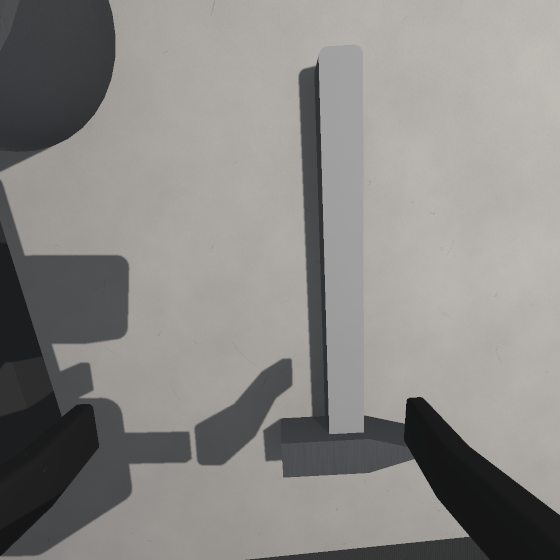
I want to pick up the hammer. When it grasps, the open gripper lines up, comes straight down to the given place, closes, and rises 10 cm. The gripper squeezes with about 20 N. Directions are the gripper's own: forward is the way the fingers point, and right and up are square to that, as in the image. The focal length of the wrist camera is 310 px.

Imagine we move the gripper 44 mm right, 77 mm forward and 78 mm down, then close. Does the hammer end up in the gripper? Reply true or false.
false
